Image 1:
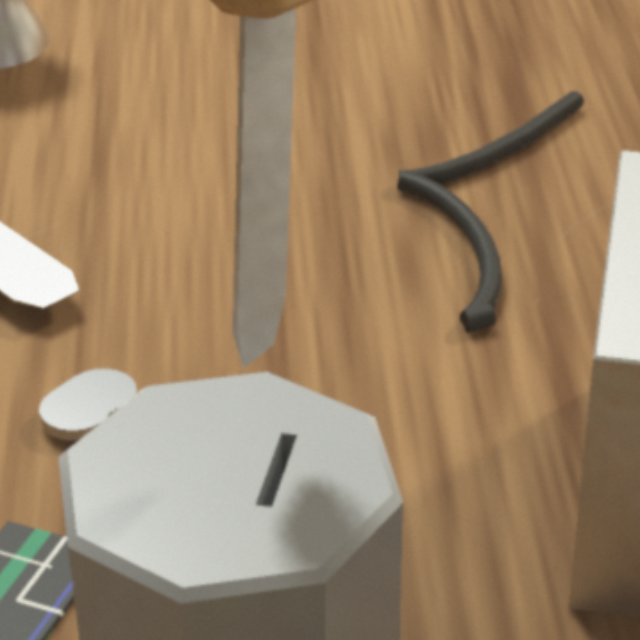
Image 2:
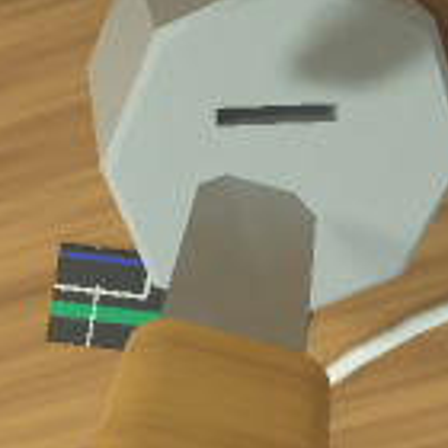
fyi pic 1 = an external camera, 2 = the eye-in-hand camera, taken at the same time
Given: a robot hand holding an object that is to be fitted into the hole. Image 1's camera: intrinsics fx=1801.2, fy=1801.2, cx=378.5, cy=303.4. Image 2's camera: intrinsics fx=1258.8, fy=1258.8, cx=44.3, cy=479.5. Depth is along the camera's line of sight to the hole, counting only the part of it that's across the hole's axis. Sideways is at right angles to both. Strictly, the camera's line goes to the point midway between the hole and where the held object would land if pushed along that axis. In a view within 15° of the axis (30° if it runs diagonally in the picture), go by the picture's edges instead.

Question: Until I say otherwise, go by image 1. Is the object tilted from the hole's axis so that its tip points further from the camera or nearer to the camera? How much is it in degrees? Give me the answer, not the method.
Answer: nearer, 12°
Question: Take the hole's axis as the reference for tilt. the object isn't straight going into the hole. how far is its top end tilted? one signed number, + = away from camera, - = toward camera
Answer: +12°
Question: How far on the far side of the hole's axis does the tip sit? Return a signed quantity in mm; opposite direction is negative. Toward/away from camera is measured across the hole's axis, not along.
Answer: 6.7
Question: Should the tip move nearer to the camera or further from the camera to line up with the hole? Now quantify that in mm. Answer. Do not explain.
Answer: nearer, 6.7 mm
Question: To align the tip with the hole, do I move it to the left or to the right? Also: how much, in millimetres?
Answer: right, 2.6 mm
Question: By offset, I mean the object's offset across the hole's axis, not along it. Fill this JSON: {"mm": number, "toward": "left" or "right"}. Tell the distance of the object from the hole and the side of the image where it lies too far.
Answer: {"mm": 2.6, "toward": "left"}
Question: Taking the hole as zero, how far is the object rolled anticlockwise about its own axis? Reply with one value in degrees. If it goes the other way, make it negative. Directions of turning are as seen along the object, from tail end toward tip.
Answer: -14
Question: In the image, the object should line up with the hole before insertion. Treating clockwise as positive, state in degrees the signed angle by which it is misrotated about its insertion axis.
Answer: +14°
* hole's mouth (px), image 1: [276, 469]
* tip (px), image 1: [258, 355]
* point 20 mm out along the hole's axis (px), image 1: [274, 382]
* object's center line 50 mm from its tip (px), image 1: [266, 84]
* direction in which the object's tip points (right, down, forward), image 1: [-0.05, 0.92, 0.39]
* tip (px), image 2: [259, 185]
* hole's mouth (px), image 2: [276, 114]
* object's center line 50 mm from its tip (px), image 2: [233, 326]
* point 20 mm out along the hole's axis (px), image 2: [297, 154]
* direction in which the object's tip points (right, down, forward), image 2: [0.20, -0.55, 0.81]
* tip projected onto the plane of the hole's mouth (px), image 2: [241, 140]
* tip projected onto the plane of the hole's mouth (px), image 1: [261, 446]
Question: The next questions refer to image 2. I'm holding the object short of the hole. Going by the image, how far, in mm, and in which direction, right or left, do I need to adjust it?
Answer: 7.1 mm, right
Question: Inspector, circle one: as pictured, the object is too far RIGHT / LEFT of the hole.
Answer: Left
